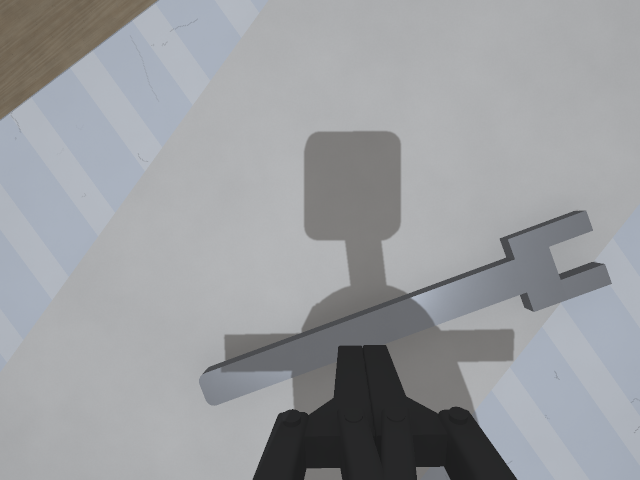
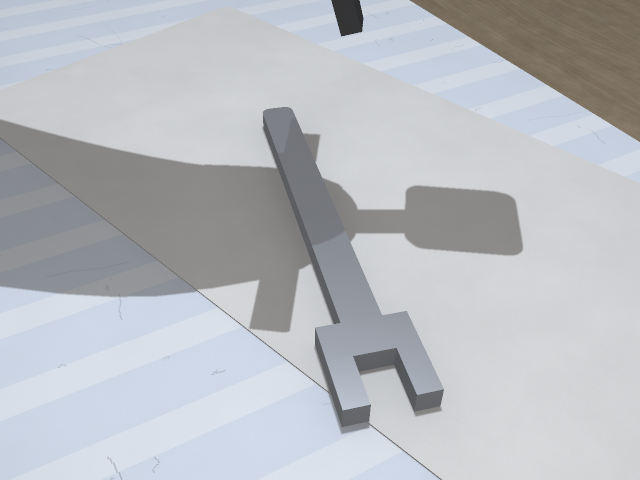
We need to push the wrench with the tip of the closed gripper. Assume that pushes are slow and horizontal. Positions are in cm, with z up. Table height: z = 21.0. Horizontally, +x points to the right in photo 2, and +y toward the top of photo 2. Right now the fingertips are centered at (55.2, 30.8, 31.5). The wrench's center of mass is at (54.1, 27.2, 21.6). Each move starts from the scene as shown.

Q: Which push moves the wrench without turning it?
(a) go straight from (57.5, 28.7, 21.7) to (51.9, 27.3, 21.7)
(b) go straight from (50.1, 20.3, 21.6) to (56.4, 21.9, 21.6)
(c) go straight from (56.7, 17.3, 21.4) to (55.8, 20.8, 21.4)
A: (c)
